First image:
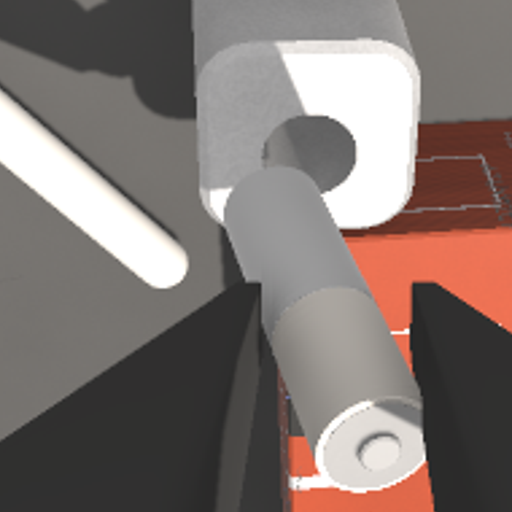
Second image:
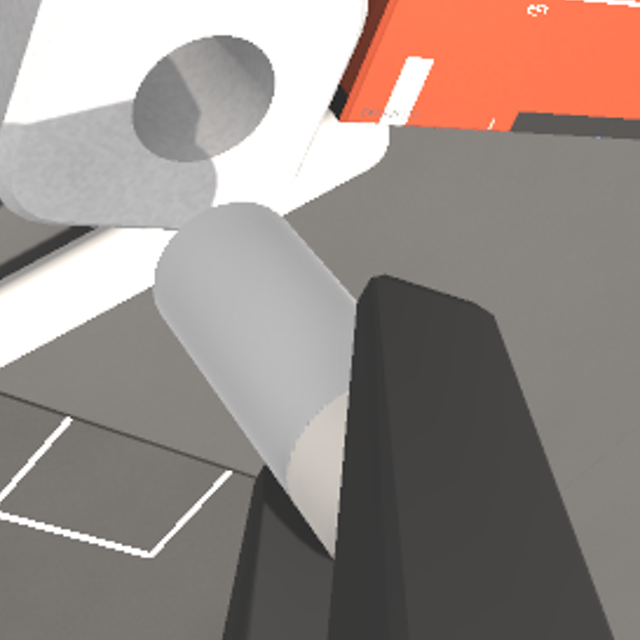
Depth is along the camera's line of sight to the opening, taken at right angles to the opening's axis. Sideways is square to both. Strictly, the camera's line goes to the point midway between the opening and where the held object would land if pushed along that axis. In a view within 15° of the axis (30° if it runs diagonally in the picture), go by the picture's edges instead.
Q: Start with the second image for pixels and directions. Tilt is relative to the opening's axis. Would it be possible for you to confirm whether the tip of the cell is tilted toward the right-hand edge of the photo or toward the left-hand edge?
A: It is tilted toward the left-hand edge.
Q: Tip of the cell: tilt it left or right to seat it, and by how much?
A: Right by 6°
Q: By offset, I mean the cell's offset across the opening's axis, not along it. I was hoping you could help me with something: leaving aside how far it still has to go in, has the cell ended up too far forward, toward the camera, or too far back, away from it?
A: back
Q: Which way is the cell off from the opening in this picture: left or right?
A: left
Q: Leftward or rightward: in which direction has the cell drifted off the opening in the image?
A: Leftward
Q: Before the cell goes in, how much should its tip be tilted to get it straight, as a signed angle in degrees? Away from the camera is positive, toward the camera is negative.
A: -8°
